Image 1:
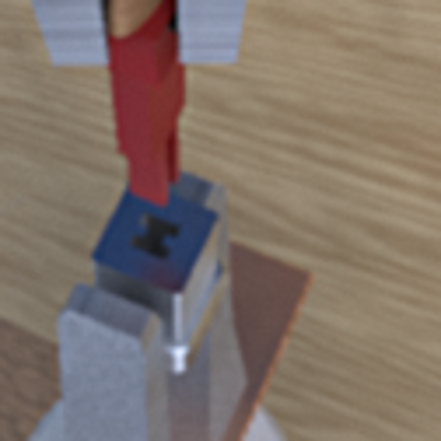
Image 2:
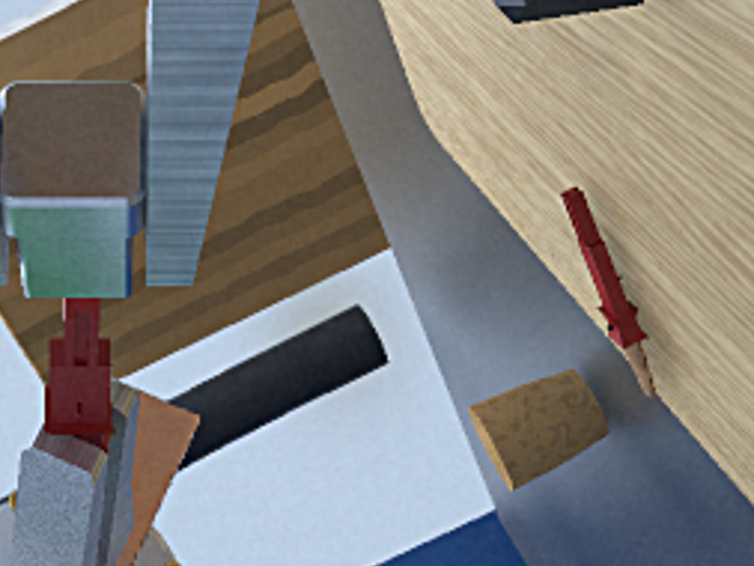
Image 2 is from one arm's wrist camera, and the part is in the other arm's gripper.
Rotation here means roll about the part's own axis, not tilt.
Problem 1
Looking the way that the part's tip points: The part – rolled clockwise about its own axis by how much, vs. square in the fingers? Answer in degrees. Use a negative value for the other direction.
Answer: 25.5
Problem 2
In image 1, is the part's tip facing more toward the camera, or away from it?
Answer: away
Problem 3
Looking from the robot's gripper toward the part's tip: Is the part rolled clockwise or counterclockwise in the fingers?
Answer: clockwise
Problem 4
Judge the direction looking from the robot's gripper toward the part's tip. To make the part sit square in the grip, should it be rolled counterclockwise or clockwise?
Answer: counterclockwise
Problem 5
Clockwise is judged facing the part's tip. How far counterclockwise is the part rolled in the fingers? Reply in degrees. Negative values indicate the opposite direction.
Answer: 25.5
